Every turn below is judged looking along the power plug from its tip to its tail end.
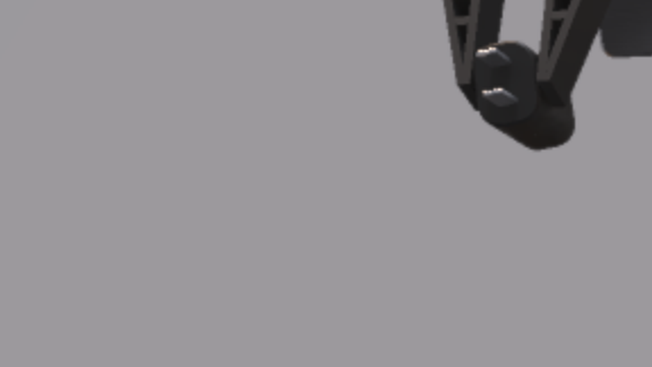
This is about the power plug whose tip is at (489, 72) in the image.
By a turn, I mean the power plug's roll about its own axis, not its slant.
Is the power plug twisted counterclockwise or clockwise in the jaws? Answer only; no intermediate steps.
Counterclockwise

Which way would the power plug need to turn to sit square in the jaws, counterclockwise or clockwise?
Clockwise
